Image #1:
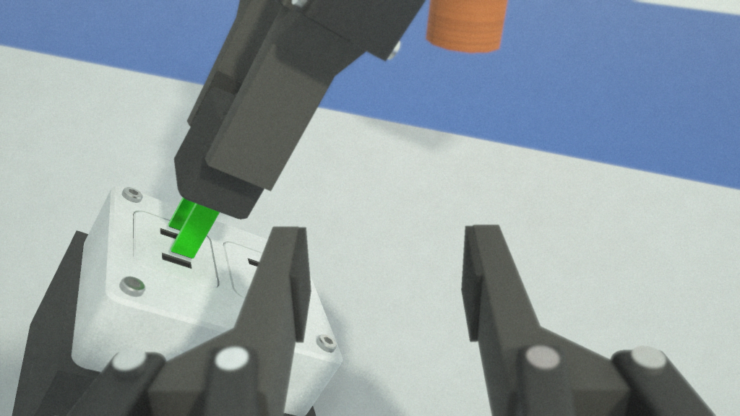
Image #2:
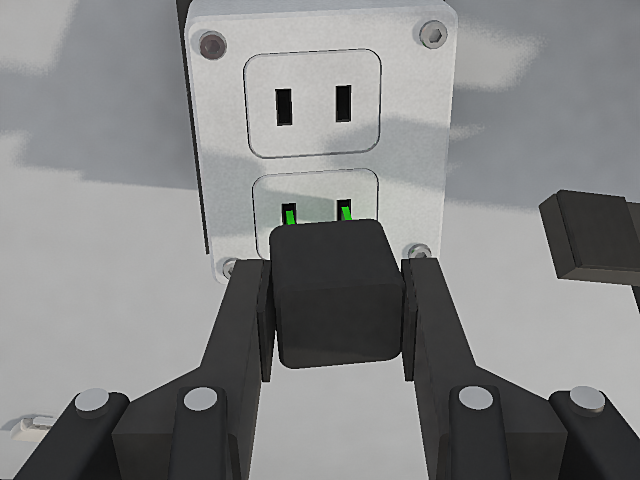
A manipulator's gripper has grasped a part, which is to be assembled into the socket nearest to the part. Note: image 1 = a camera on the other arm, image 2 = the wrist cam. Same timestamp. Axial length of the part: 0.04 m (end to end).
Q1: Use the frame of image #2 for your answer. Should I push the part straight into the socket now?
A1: Yes. It's lined up and straight, so push it straight in.
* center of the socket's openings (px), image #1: (175, 247)
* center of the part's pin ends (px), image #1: (180, 241)
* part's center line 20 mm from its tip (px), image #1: (213, 180)
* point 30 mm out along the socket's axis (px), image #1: (226, 155)
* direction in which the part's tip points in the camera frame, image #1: [-0.52, 0.81, 0.29]
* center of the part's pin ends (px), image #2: (317, 220)
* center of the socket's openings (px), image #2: (316, 216)
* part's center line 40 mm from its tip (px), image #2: (341, 326)
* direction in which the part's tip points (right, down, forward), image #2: [-0.11, -0.50, 0.86]
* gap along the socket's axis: 2.1 mm
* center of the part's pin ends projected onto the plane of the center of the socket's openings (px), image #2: (316, 215)
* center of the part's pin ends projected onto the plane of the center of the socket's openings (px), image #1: (176, 248)

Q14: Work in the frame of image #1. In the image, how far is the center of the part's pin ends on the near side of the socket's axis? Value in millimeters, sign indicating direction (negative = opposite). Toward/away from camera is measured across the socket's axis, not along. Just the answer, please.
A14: -0.2
